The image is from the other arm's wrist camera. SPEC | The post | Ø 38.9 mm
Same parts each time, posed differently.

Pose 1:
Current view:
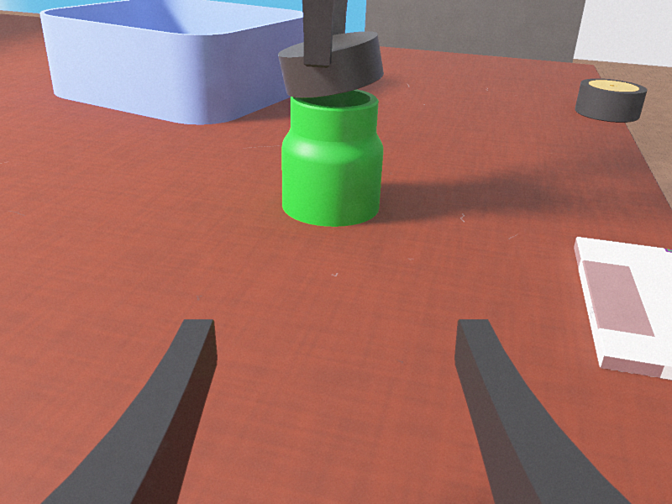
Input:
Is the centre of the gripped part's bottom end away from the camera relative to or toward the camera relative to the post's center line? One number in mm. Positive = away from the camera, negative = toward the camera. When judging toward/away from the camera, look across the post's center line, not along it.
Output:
-0.1
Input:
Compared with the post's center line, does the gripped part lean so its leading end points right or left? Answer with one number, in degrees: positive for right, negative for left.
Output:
13.1
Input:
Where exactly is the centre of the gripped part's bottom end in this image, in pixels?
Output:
(335, 83)
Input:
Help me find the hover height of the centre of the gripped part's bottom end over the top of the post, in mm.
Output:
6.1 mm

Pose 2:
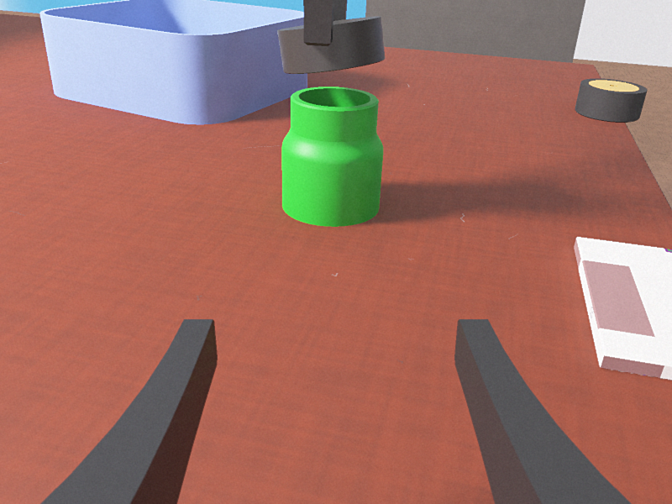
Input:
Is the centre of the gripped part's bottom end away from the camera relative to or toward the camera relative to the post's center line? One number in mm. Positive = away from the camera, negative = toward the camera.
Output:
-5.1
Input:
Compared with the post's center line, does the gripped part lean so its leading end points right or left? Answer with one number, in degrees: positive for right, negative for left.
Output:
9.4
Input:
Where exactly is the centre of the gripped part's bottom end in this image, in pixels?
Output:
(334, 65)
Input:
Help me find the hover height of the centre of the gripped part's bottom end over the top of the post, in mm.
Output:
14.8 mm

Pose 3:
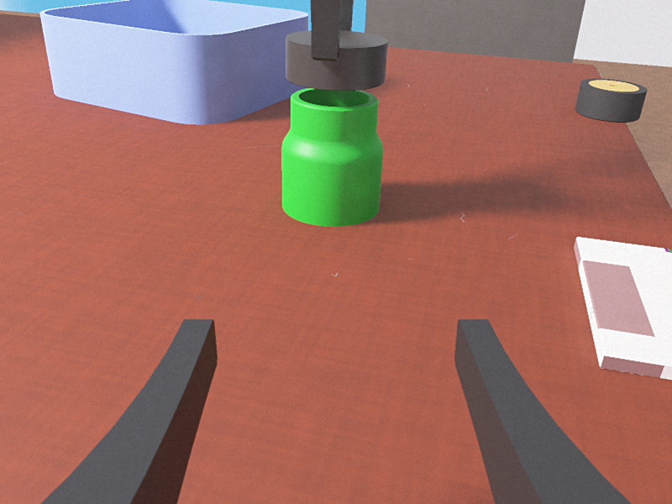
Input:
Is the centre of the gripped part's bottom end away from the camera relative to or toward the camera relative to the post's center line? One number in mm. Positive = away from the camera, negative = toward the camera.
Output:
0.0
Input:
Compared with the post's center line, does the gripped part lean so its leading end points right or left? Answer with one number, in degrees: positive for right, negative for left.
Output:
0.0
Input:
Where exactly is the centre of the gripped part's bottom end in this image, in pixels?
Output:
(335, 78)
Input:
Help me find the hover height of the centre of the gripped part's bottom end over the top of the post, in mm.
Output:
8.1 mm

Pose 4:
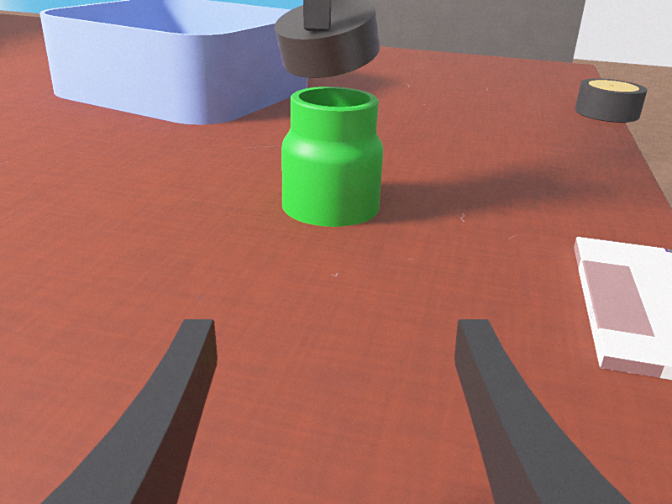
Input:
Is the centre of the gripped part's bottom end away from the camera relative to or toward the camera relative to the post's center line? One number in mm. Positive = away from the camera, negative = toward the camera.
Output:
6.9
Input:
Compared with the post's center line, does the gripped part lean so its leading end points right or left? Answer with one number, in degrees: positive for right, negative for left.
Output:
11.6
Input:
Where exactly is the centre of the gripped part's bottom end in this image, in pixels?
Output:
(331, 55)
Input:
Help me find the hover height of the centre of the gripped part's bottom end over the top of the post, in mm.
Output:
16.6 mm

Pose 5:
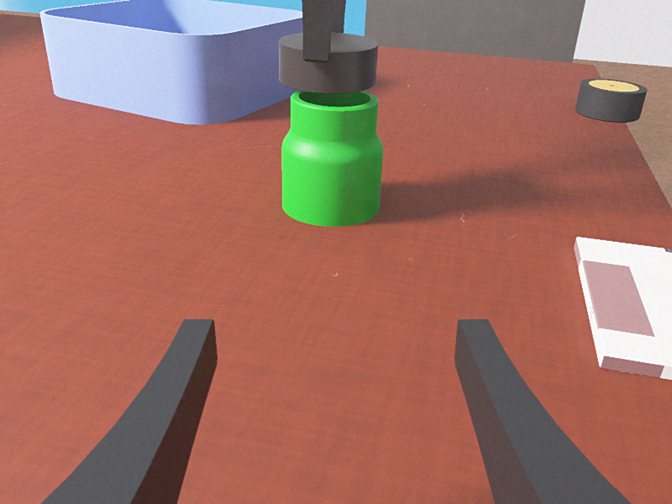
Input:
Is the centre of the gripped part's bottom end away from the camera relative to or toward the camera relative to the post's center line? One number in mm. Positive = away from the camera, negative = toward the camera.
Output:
6.6
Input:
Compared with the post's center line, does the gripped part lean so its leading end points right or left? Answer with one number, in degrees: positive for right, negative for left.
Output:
0.3
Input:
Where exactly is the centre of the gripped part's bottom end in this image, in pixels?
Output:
(327, 80)
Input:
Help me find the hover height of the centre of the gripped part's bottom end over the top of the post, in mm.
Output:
5.6 mm

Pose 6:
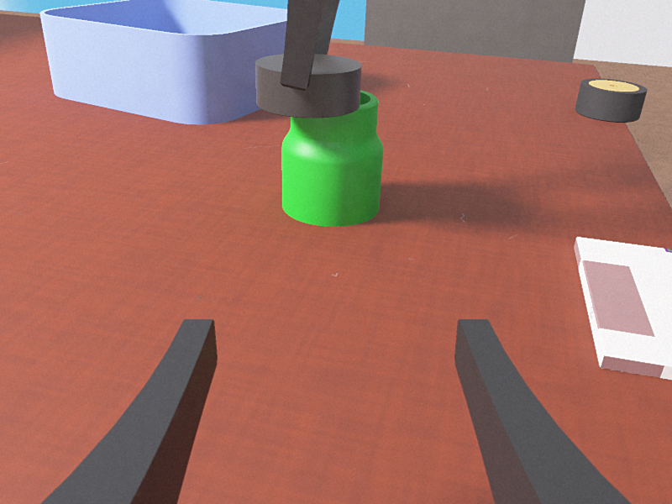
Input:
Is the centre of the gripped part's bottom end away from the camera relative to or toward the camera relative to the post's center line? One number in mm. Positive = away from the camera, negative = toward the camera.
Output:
-15.1
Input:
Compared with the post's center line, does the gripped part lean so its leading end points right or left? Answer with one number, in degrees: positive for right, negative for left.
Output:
0.2
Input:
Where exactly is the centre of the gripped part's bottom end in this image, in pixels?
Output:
(308, 104)
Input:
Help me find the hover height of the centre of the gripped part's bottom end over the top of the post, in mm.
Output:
0.5 mm
